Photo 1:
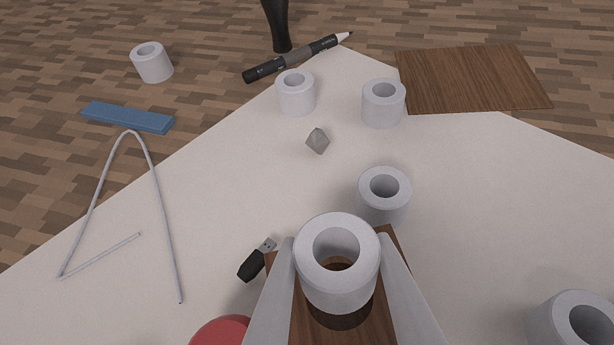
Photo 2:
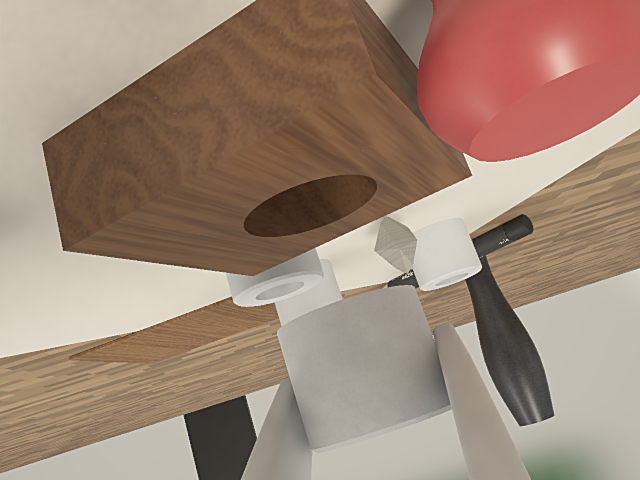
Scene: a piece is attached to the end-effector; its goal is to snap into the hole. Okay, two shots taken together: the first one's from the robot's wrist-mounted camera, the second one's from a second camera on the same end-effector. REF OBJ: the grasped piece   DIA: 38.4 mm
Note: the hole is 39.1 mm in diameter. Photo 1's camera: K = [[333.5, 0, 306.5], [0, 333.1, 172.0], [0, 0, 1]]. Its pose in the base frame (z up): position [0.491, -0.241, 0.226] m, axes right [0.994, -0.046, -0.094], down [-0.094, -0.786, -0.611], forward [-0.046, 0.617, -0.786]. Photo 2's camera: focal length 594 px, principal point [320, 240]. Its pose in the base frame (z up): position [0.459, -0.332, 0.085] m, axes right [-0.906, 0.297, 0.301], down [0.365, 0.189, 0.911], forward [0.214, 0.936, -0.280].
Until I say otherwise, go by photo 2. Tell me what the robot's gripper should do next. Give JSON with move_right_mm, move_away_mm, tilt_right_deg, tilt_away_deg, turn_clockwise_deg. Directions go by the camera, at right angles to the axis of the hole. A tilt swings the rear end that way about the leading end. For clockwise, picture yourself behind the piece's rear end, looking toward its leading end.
{"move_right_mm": -0.2, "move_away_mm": 0.0, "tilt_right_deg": 0, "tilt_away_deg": 0, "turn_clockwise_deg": 0}
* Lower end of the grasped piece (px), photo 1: [337, 274]
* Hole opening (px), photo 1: [339, 294]
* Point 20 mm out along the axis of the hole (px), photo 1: [338, 282]
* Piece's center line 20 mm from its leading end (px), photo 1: [336, 258]
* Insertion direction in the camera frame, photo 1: [0.09, 0.61, 0.79]
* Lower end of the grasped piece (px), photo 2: [346, 311]
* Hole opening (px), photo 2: [311, 208]
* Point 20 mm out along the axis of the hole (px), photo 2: [333, 274]
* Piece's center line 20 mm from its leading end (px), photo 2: [370, 385]
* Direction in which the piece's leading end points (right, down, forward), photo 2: [-0.30, -0.91, 0.28]
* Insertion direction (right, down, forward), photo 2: [-0.30, -0.91, 0.28]
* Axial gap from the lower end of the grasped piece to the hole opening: 30.7 mm
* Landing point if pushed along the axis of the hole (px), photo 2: [311, 208]
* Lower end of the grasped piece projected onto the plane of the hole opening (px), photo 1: [338, 294]
